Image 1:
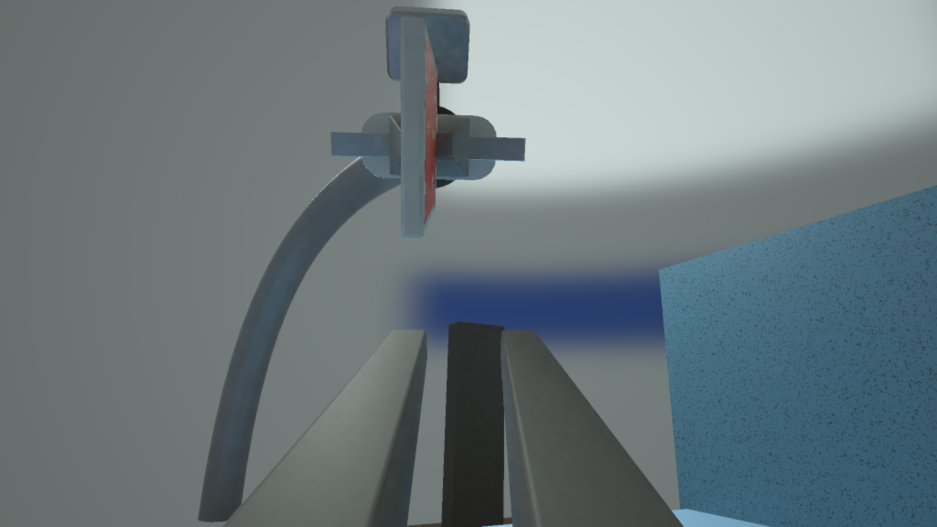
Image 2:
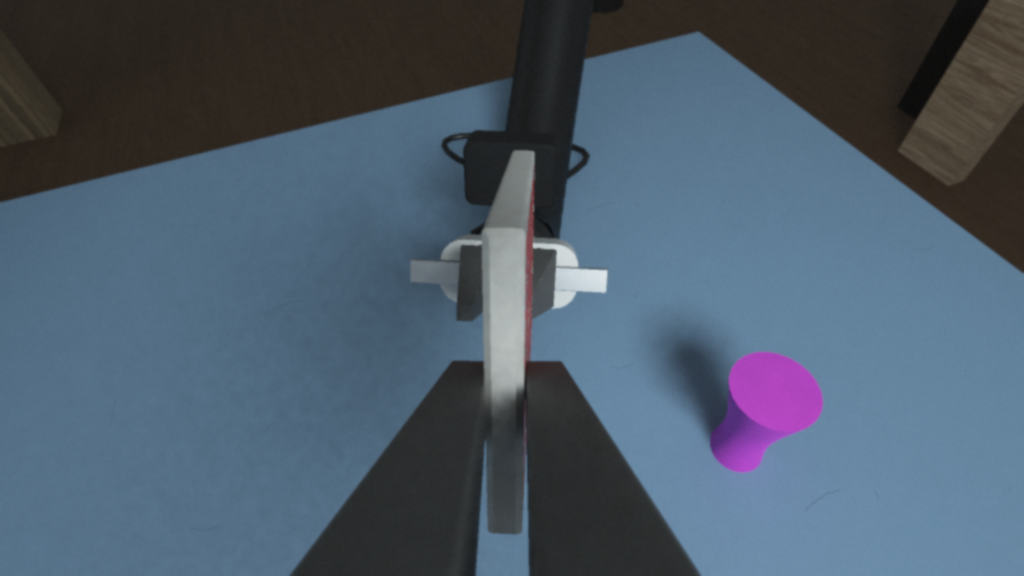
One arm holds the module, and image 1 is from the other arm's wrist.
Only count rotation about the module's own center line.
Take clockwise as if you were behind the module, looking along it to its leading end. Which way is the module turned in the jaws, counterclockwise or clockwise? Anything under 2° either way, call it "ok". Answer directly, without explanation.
ok
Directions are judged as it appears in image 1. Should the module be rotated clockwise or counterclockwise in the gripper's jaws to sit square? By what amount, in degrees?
0.0°
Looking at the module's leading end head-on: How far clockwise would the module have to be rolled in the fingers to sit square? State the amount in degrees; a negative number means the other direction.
0.0
